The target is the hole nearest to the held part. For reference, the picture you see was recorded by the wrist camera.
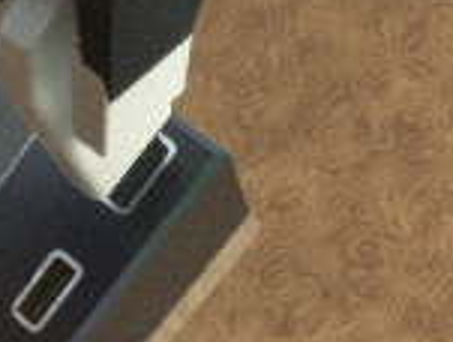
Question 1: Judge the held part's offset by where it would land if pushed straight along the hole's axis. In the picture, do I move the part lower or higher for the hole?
Move it higher in the picture.

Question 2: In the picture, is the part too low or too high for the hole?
It's too low in the picture.

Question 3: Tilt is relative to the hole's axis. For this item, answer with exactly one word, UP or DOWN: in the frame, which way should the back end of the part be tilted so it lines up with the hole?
DOWN

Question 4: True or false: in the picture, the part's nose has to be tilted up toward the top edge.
True

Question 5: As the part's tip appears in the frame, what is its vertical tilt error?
Tip tilted down

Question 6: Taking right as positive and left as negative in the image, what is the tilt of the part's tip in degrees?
-2°

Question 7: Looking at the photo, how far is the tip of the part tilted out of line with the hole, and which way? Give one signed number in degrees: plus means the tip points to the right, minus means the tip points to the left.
-2°

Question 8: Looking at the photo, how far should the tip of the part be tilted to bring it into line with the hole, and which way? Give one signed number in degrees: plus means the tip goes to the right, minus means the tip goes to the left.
2°
